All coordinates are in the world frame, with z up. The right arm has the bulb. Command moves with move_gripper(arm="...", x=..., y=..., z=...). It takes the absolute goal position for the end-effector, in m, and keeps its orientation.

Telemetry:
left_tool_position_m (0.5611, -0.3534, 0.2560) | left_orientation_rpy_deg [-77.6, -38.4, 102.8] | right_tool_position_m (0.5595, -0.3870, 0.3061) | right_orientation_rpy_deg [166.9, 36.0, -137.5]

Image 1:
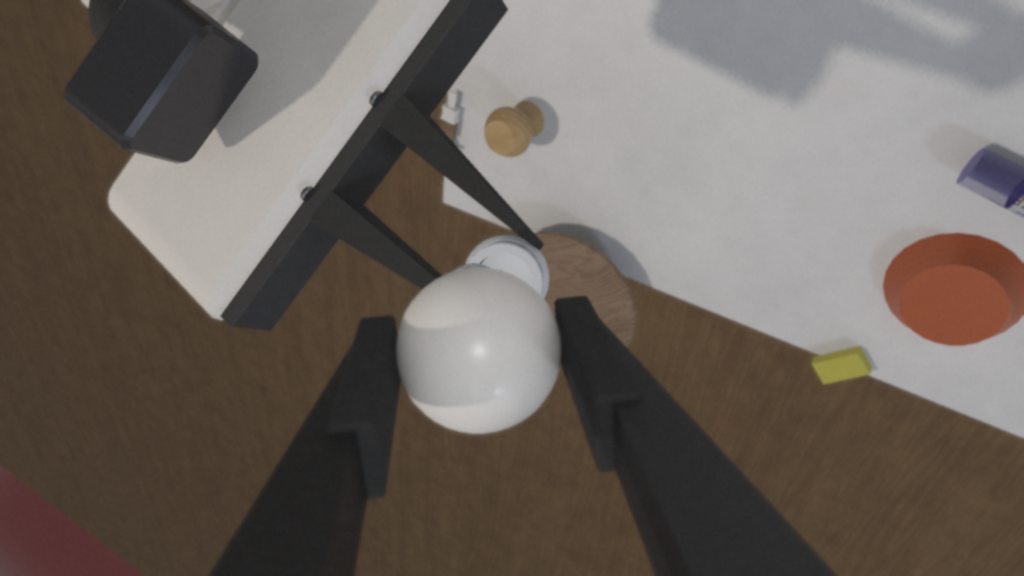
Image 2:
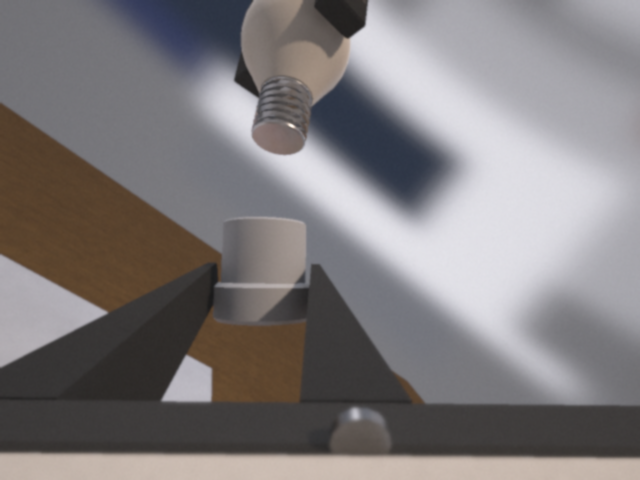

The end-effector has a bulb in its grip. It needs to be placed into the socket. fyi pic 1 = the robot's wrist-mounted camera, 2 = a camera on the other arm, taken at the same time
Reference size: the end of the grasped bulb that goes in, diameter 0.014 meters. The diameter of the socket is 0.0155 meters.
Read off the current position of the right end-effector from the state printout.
(0.5595, -0.3870, 0.3061)

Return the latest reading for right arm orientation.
[166.9, 36.0, -137.5]
